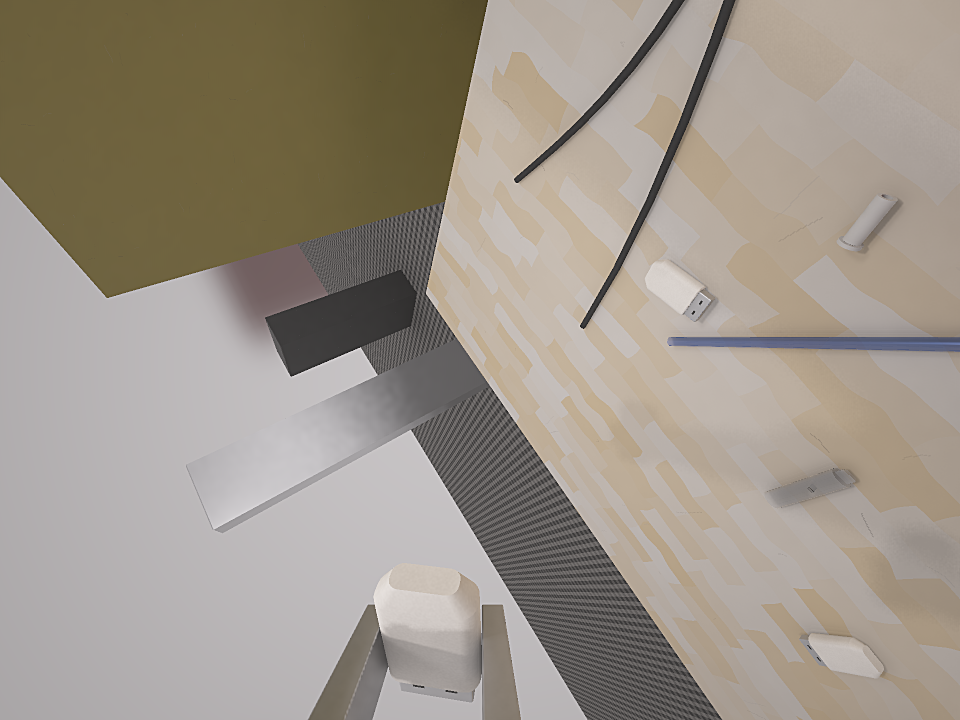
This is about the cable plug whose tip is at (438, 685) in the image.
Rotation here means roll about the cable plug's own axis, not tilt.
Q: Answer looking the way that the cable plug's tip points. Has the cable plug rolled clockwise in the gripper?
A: Yes
